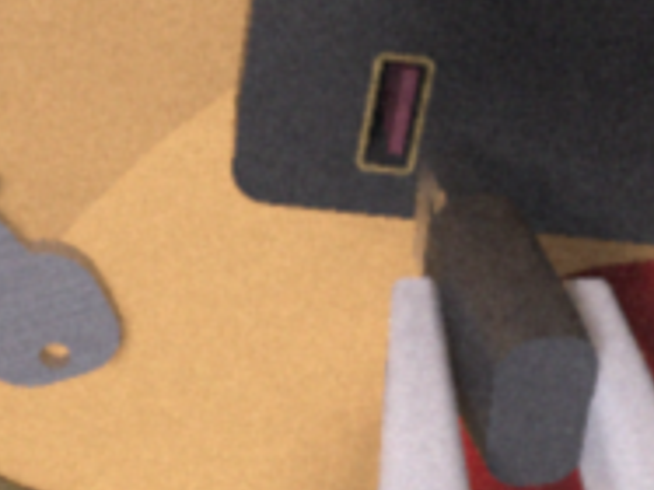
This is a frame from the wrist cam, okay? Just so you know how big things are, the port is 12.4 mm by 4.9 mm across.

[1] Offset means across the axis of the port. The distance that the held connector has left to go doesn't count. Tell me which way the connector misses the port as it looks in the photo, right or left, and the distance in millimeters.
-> Right, 3 millimeters

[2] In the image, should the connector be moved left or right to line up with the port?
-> Left

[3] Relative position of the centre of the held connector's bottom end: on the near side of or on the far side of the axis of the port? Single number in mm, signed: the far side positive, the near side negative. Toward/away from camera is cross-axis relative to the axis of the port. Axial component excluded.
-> 5

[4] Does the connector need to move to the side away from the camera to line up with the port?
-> No

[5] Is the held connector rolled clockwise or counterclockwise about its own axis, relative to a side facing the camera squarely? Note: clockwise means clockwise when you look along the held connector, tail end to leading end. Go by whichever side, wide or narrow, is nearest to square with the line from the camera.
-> Clockwise

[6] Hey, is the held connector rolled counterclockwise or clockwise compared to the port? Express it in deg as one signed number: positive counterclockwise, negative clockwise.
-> 6

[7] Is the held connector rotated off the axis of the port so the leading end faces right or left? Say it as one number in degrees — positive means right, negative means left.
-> -9

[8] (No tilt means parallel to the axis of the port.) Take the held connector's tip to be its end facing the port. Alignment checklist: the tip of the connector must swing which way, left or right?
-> right

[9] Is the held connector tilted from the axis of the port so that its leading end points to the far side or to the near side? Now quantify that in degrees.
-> 1° to the far side

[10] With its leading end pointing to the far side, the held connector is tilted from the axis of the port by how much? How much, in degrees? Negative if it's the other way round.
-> 1
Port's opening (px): (394, 115)
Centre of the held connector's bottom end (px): (438, 203)
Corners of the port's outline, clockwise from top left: (380, 57), (430, 62), (407, 170), (360, 165)
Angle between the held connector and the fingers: 9°
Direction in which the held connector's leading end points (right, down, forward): [-0.12, -0.53, 0.84]
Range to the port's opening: 15.6 cm

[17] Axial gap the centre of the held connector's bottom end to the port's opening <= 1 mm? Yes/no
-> No
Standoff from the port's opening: 9 mm
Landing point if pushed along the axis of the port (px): (430, 154)
